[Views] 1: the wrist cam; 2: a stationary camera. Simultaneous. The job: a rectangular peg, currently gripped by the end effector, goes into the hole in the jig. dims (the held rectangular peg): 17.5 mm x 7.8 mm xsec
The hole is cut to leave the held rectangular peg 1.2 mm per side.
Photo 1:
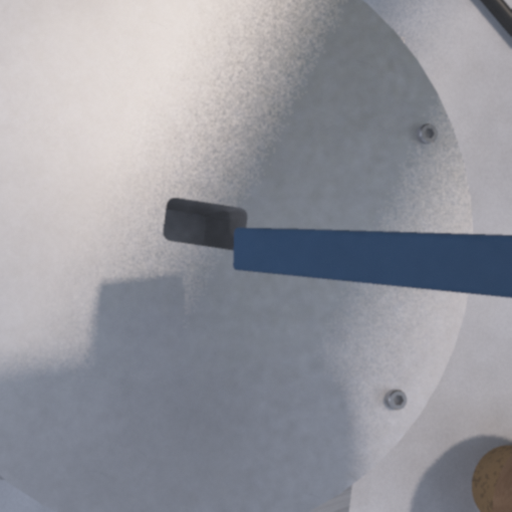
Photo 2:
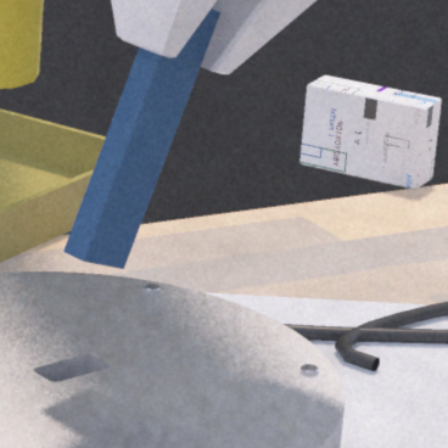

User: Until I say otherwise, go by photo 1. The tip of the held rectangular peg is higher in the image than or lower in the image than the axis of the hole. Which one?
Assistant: lower

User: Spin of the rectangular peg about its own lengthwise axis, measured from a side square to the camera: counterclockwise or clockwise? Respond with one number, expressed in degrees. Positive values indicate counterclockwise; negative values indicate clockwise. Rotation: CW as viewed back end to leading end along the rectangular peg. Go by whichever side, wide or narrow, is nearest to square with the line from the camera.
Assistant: 3

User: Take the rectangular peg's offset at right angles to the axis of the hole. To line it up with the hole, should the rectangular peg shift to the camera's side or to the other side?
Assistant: the other side

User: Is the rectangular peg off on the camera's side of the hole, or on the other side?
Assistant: the camera's side

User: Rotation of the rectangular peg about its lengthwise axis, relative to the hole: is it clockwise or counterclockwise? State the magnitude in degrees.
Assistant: counterclockwise, 8 degrees

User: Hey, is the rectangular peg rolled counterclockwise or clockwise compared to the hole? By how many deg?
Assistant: counterclockwise, 8 degrees

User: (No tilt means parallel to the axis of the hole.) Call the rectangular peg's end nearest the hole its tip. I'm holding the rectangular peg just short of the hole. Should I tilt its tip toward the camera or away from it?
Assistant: Away from the camera.
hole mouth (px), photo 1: (205, 224)
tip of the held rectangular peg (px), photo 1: (267, 248)
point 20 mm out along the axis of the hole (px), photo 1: (242, 219)
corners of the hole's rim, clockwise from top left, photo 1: (167, 196), (248, 208), (243, 251), (161, 239)
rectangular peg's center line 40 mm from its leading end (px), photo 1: (492, 262)
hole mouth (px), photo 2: (71, 368)
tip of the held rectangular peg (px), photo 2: (93, 260)
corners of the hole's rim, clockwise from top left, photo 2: (29, 369), (89, 353), (113, 366), (53, 383)
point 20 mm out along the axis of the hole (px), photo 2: (75, 298)
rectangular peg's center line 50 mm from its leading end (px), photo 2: (162, 76)
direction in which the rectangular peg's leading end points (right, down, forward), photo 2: [-0.33, 0.93, 0.16]
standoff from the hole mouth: 32.8 mm
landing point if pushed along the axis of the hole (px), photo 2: (87, 376)
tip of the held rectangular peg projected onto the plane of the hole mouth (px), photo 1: (203, 250)

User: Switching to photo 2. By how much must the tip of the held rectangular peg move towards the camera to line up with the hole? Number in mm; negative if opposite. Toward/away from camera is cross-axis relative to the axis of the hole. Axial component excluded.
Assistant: -4.7

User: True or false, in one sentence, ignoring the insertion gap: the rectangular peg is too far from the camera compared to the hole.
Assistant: False, it is not too far from the camera.

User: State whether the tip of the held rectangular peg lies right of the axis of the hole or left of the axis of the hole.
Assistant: right

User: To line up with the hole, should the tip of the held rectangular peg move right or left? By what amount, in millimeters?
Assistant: left, 4.1 mm
